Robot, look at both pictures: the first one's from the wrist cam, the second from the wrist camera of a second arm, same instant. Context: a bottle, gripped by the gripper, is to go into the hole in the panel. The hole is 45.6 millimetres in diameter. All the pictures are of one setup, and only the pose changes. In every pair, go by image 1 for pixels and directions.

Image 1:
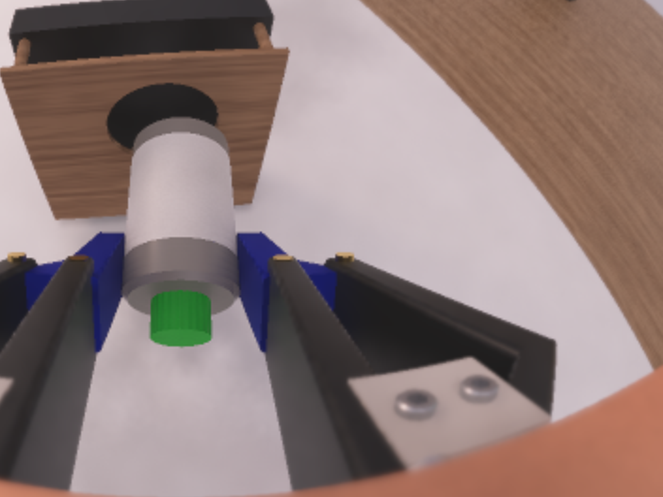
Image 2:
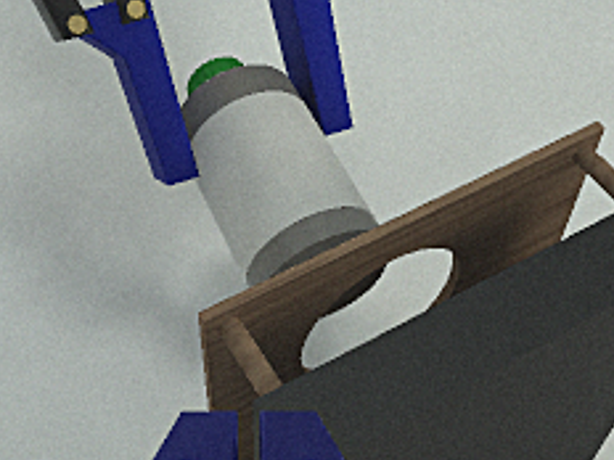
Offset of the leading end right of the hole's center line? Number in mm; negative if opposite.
+5.7
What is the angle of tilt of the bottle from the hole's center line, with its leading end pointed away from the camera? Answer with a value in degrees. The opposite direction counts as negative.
+3
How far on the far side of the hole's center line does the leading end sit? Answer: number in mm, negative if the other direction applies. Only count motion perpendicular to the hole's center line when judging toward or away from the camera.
+1.1
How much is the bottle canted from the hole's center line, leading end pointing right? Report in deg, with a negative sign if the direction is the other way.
+6
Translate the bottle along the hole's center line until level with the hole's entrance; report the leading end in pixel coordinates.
(177, 124)

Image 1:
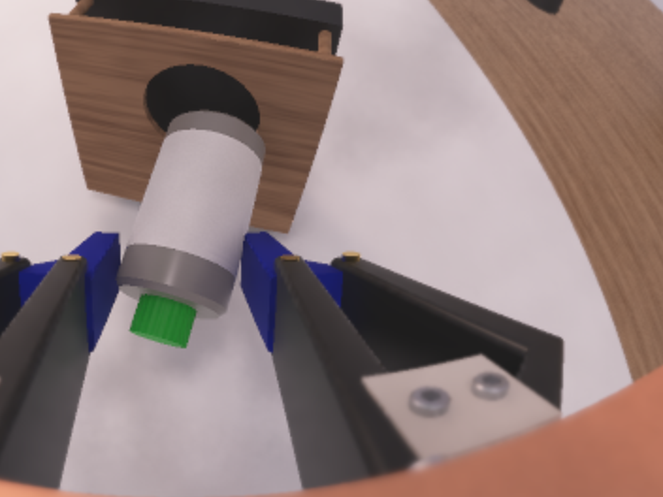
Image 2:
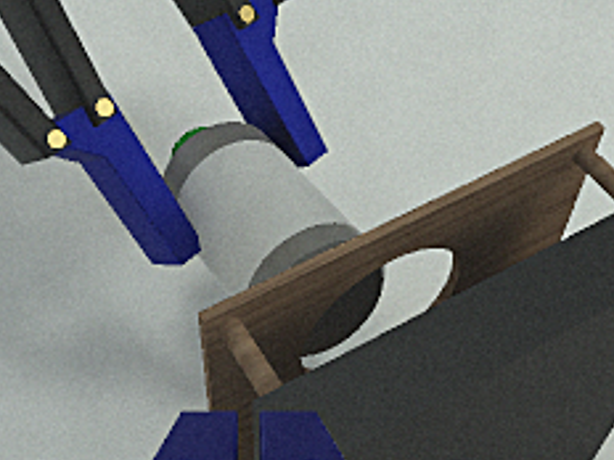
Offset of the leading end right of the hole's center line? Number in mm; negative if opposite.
+8.9
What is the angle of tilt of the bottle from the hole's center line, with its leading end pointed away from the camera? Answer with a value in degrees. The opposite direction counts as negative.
-12
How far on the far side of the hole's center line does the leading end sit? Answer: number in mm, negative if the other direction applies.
+1.5
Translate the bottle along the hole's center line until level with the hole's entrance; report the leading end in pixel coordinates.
(221, 123)

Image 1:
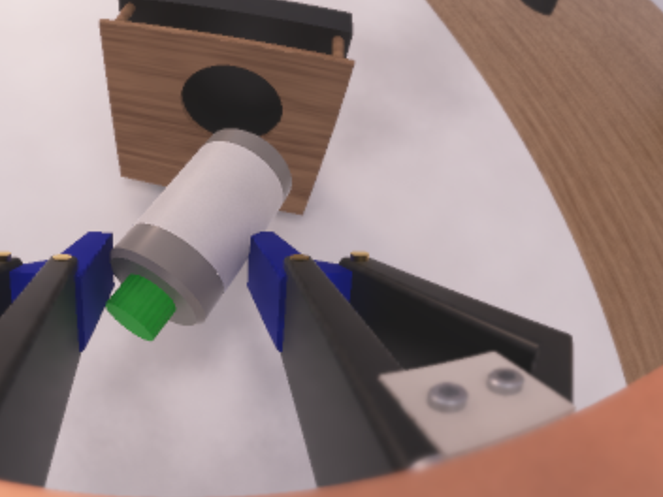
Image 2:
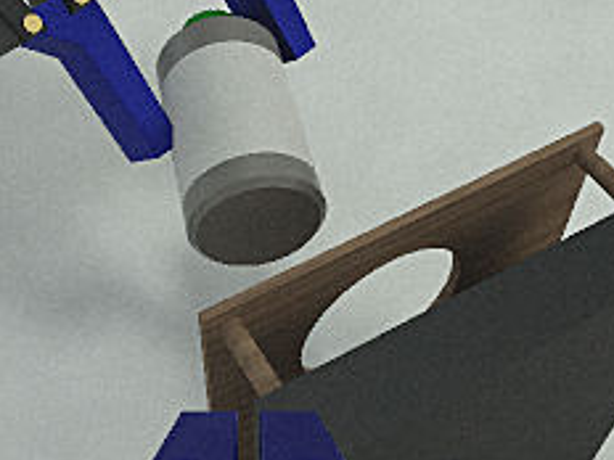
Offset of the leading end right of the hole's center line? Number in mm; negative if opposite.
+13.3
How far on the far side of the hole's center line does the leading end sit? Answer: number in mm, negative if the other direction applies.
-4.3
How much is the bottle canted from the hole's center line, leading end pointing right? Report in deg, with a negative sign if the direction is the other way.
+19
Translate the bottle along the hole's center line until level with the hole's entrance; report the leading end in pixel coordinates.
(262, 107)
